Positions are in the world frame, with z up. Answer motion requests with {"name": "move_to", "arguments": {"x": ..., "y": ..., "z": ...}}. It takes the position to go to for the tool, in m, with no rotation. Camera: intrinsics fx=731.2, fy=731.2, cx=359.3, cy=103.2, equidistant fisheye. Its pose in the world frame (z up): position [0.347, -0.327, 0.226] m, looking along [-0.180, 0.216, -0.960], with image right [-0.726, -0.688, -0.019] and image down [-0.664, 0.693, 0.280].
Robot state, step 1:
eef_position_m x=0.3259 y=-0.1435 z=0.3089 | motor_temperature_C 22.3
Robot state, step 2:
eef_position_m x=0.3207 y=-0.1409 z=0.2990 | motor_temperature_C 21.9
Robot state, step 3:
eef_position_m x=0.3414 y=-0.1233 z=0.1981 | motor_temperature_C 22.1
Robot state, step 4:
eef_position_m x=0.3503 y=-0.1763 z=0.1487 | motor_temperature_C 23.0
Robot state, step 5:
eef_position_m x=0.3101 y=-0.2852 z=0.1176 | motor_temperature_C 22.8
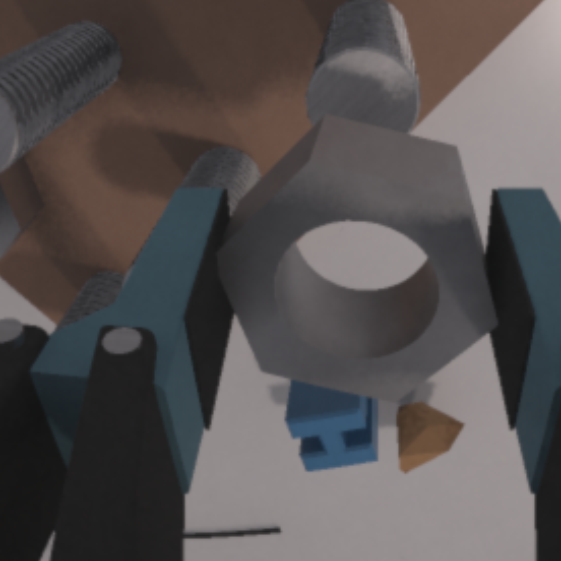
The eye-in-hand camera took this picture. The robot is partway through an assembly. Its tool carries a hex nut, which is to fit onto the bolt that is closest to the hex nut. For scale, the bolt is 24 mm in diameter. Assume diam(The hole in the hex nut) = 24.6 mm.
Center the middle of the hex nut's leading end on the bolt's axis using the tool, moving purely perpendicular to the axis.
{"name": "move_to", "arguments": {"x": 0.3207, "y": -0.2956, "z": 0.1176}}
